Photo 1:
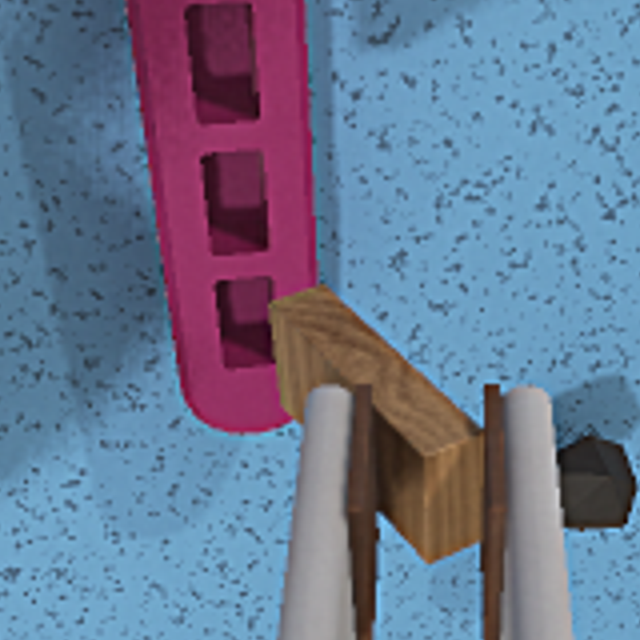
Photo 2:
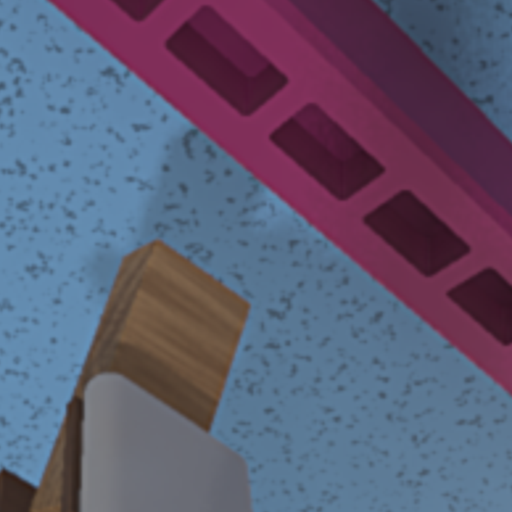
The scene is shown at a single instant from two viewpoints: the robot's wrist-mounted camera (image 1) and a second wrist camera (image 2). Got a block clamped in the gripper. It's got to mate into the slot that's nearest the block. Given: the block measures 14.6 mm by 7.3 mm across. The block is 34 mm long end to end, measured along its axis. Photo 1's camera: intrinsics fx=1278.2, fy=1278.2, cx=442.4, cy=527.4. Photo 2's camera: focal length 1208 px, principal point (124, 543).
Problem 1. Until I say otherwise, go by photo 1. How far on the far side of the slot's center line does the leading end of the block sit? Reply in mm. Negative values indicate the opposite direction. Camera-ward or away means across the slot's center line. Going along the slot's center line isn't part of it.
-1
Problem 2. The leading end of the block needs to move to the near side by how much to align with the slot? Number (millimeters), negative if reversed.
-1
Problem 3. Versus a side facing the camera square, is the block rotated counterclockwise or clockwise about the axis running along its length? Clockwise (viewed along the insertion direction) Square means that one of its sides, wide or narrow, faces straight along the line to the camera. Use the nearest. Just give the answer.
Clockwise
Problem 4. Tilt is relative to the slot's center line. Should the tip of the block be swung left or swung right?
It should be swung right.
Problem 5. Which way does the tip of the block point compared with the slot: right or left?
Left
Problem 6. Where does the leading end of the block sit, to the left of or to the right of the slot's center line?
Right
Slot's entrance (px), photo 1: (236, 204)
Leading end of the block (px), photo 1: (302, 345)
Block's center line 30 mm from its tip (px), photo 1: (437, 481)
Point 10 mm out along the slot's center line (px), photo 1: (245, 240)
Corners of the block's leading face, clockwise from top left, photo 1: (267, 301), (324, 282), (333, 386), (280, 406)
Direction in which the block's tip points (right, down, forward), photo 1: [-0.54, -0.56, 0.63]
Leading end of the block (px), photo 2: (187, 280)
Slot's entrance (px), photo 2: (226, 63)
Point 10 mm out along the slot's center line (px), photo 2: (220, 109)
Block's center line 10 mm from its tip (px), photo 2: (162, 353)
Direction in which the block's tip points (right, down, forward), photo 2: [0.31, -0.90, 0.29]
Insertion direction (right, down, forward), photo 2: [0.14, -0.82, 0.56]
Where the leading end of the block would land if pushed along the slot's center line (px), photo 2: (217, 85)
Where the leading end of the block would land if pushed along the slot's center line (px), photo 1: (259, 192)
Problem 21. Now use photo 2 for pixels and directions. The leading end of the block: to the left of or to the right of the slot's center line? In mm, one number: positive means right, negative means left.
-1
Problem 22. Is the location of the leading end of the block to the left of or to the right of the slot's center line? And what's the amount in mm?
Left, 1 mm
